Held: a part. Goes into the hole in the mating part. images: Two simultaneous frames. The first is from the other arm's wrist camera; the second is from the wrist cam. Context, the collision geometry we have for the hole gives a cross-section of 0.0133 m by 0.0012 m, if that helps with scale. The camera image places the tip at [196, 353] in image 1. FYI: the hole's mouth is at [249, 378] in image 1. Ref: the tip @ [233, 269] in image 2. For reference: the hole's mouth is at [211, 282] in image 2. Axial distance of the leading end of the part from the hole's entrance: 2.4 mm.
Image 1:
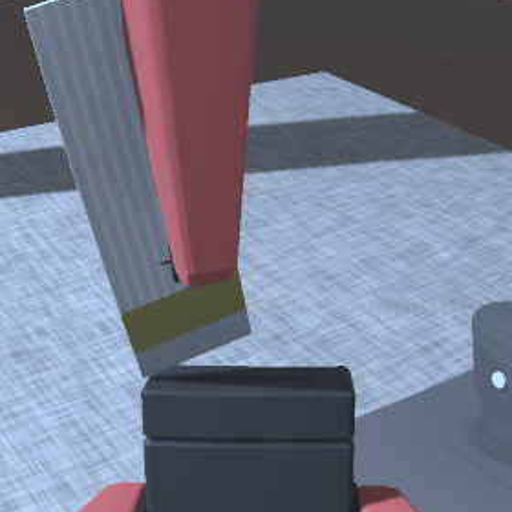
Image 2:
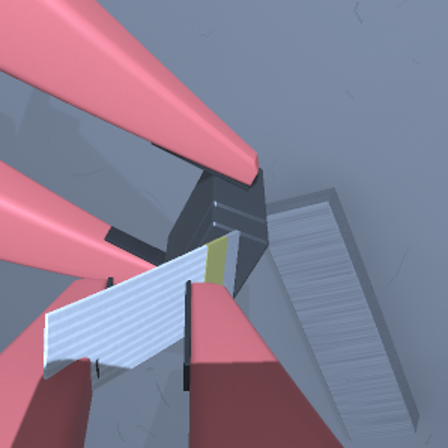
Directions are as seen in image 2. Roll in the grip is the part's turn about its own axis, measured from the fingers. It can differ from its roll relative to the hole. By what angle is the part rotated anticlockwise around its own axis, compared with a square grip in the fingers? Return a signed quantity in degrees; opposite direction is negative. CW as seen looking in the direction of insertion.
-4.0
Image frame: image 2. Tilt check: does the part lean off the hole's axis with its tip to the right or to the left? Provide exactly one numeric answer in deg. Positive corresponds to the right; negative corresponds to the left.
27.4
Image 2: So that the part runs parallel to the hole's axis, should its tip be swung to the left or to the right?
Left
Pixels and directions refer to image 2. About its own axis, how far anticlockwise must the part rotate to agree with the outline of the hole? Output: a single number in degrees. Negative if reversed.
-24.4
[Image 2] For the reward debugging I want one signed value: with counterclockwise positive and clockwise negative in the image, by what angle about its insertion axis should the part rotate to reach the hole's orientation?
-24.4°
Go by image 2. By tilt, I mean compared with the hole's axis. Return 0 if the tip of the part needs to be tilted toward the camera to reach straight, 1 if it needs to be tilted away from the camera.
0
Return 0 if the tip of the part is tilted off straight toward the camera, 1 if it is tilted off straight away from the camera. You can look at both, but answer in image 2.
1
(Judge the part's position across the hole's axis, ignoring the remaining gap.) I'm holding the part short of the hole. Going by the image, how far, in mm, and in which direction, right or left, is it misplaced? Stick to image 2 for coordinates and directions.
3.4 mm, right
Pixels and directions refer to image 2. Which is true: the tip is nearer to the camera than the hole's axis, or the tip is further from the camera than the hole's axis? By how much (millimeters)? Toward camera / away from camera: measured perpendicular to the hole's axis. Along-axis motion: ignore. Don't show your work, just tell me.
Nearer, 4.7 mm
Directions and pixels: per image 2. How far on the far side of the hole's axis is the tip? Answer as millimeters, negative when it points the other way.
-4.7
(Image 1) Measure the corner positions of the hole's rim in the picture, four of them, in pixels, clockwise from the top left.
[188, 375], [311, 376], [311, 380], [186, 379]
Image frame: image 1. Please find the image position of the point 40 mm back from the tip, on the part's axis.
[110, 25]
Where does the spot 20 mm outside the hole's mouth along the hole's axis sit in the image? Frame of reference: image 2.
[208, 371]
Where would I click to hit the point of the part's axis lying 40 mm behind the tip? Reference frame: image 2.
[67, 357]
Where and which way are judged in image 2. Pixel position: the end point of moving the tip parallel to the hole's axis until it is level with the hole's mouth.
[233, 259]
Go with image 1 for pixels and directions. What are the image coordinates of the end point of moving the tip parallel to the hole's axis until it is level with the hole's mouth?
[197, 374]
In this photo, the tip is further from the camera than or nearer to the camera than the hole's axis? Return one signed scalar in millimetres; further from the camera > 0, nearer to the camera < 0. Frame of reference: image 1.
1.6
